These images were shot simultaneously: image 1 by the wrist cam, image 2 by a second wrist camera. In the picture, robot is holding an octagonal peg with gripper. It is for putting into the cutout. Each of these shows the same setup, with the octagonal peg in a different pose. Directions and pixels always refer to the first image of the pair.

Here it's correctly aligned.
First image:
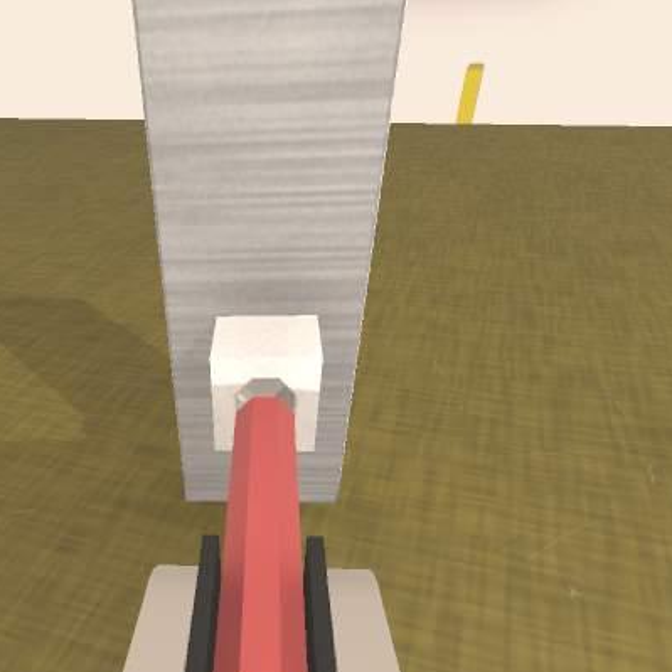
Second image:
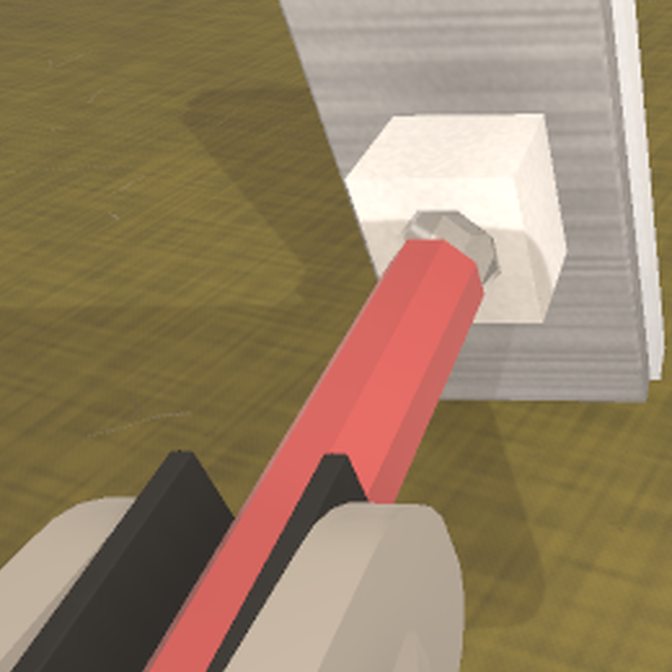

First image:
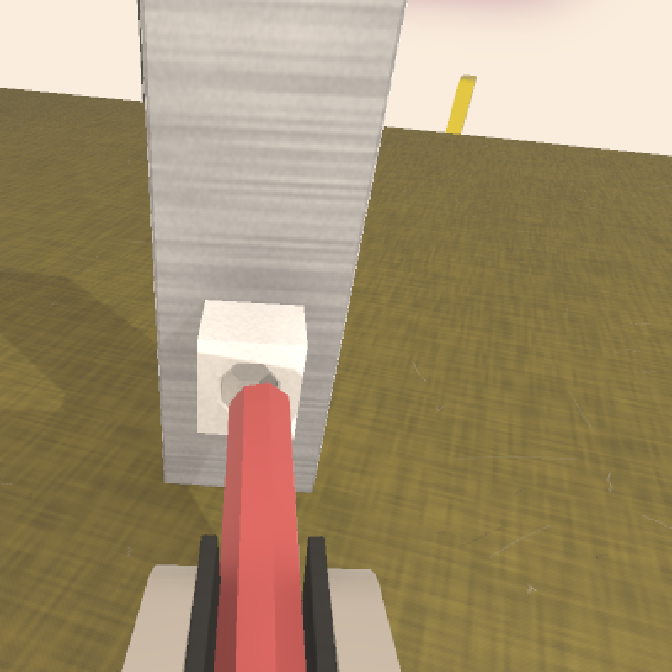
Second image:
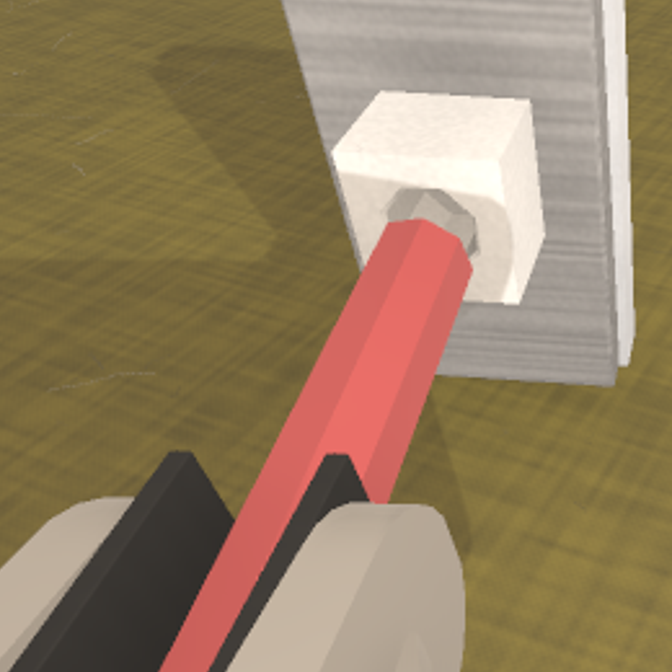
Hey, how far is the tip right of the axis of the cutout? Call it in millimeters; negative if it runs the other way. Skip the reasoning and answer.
2

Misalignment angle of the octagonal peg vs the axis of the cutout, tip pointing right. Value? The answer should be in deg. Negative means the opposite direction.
-1

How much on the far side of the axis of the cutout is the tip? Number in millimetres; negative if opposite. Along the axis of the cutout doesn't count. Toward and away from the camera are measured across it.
-1

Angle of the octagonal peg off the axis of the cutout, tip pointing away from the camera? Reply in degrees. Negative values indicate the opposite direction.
-4

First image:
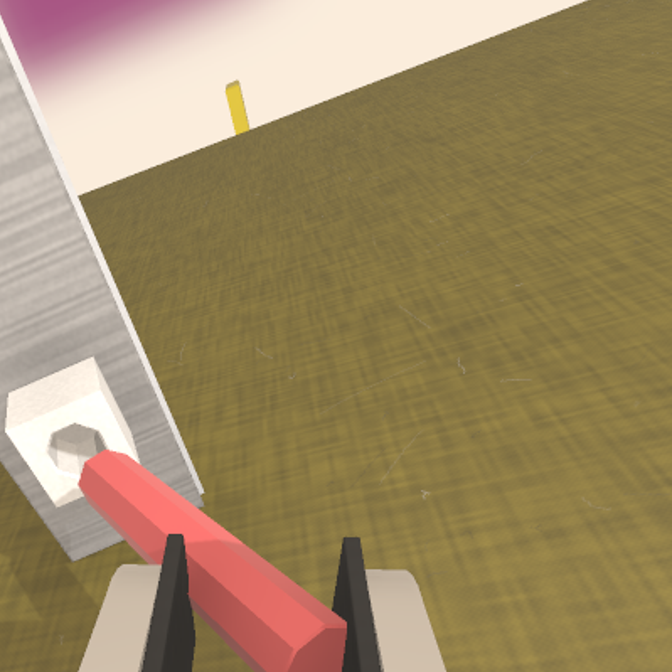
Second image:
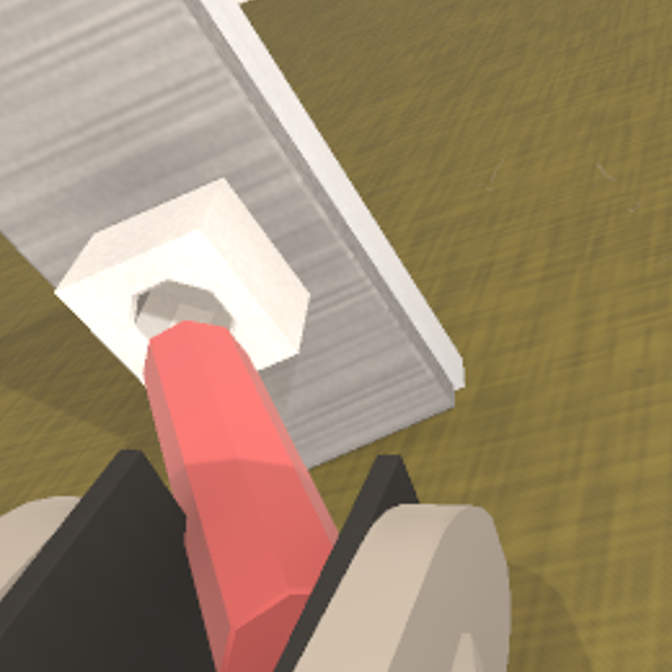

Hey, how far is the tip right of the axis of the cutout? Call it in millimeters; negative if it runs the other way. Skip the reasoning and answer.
4

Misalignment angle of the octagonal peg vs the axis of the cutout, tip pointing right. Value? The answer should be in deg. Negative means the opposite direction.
-19

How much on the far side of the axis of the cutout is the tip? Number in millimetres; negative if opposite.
-1

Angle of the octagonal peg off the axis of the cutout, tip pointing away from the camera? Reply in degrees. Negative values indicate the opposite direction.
6

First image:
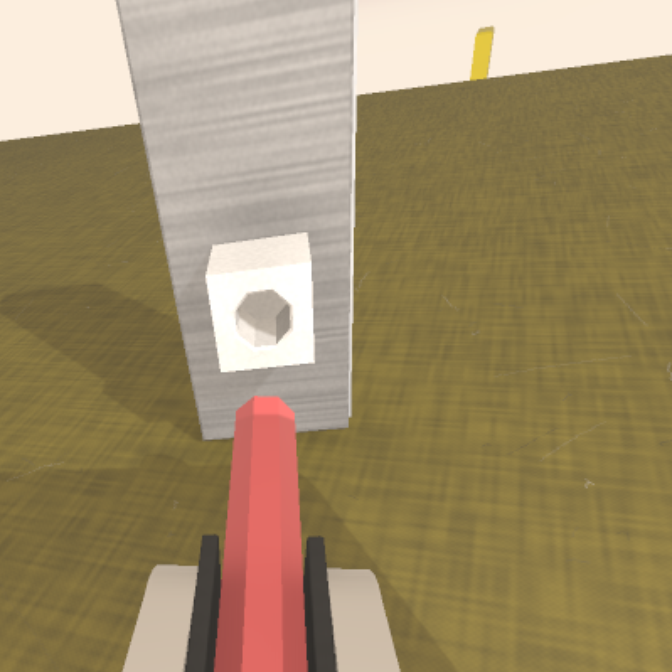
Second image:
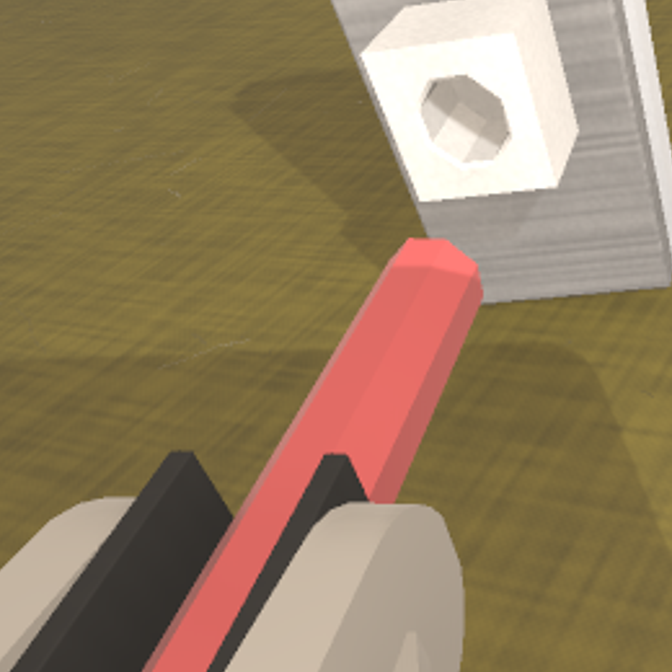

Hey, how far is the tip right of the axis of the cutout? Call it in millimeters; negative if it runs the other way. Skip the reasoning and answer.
1

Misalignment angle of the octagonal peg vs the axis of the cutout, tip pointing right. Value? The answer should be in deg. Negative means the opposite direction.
0

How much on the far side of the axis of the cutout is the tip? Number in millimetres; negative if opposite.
7

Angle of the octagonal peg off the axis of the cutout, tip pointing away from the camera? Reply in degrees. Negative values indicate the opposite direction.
0

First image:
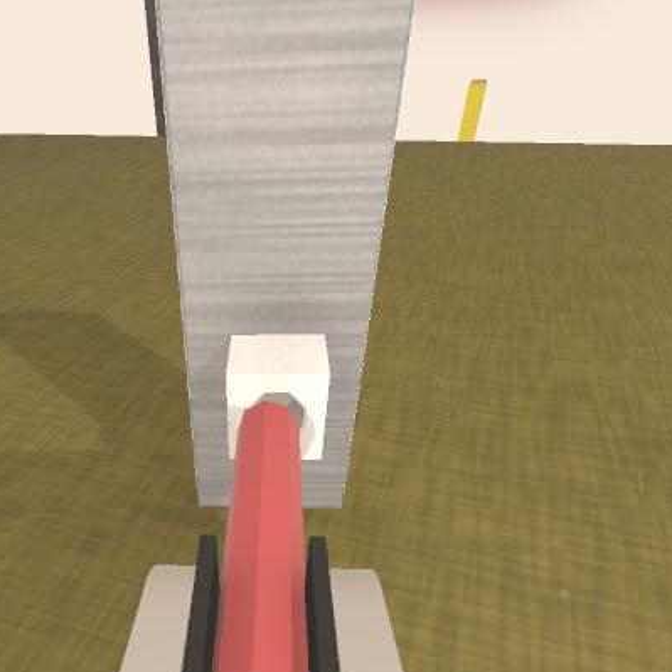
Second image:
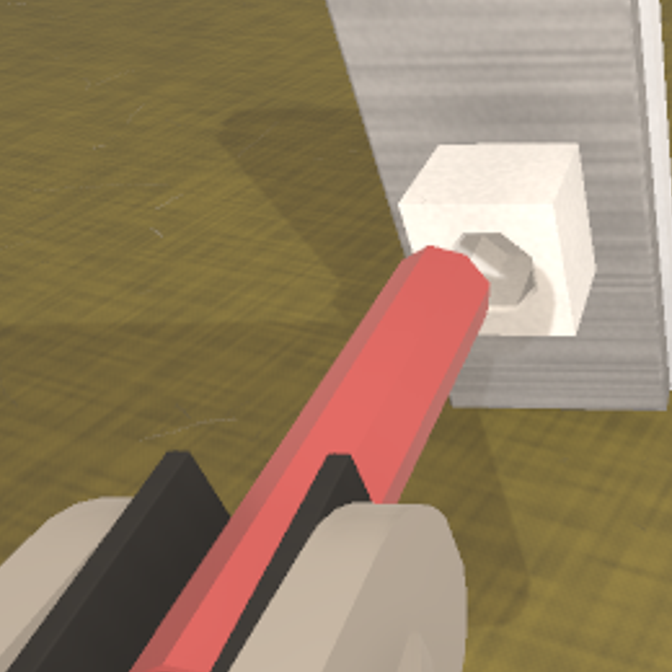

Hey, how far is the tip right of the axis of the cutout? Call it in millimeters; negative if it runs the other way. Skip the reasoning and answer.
-1

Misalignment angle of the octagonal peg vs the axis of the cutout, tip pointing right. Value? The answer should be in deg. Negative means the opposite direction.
0

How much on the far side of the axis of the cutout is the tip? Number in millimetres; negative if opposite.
-4

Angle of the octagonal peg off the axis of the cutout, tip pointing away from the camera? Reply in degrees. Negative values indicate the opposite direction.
1
